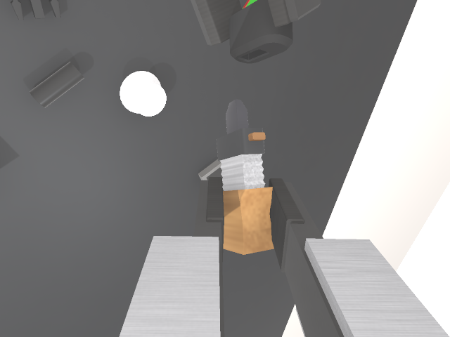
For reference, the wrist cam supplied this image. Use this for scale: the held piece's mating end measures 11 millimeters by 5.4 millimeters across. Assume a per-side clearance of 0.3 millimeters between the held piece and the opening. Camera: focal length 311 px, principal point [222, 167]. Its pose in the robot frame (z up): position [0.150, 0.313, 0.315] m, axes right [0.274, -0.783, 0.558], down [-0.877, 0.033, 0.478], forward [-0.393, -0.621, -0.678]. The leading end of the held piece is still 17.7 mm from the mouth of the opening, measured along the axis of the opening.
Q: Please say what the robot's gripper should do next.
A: Tilt the held piece's rear end 3.4° left and 2.3° to the far side, pivoting on its tip. Roll it 14.6° clockwise, as seen from its rear end. Shift the held piece 9 mm right and 7 mm to the near side. Then slide it straight in.
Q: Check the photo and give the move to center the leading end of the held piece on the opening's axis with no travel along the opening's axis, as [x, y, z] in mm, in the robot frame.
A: [5.8, -1.6, 9.7]
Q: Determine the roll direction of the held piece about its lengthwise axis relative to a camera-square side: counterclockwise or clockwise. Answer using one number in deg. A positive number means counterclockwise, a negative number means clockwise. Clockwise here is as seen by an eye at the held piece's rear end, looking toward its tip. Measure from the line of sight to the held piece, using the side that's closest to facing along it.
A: -30.2
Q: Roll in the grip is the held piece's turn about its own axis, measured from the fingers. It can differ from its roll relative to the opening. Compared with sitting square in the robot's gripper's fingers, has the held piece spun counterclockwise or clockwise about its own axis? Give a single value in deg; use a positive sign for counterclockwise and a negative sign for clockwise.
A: -24.6
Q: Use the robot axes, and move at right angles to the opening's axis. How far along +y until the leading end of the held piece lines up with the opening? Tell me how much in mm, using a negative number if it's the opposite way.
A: -2
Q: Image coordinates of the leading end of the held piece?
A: [234, 101]
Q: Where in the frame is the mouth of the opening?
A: [253, 55]
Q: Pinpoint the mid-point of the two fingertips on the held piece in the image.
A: [244, 199]
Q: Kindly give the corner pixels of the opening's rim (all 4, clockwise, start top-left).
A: [239, 58], [258, 49], [268, 53], [248, 61]
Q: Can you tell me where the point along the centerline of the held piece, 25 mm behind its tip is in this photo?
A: [239, 155]
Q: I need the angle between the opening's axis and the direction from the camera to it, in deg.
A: 69.0
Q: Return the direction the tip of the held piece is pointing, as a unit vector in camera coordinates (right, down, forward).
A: [-0.09, -0.99, 0.07]
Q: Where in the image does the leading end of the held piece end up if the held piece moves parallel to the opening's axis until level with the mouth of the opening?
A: [233, 63]
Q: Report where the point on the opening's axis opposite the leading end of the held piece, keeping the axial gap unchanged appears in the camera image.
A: [254, 96]
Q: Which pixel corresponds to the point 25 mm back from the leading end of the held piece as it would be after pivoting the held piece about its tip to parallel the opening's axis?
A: [236, 155]
